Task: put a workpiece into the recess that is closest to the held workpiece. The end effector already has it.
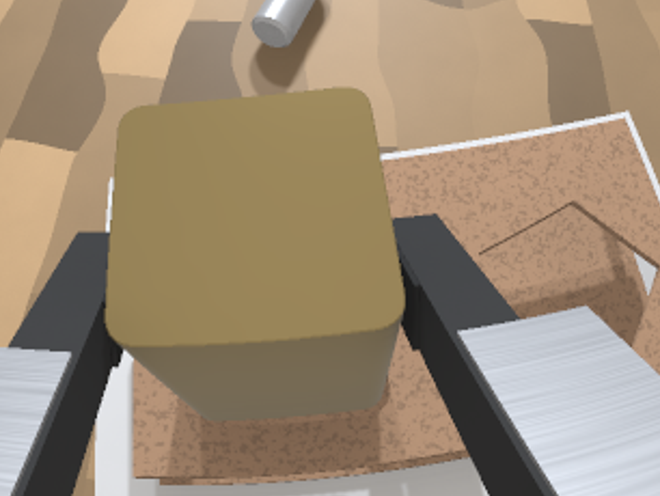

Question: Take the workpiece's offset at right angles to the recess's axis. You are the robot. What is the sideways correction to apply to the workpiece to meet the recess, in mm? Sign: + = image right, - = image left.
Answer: +1 mm
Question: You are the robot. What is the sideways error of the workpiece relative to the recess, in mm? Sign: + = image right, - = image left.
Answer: -1 mm
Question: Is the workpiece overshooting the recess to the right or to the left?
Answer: left
